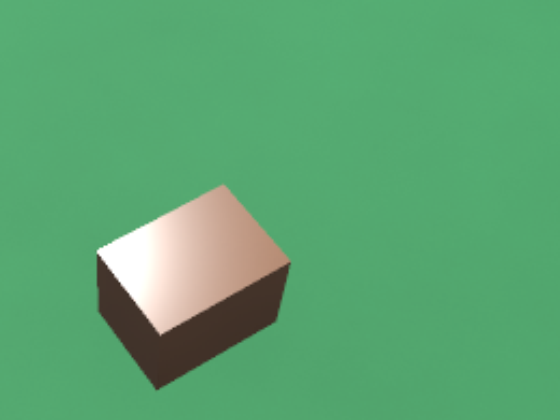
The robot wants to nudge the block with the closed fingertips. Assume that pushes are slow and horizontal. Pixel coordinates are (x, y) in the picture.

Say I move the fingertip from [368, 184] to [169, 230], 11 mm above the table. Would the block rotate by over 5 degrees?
Yes.
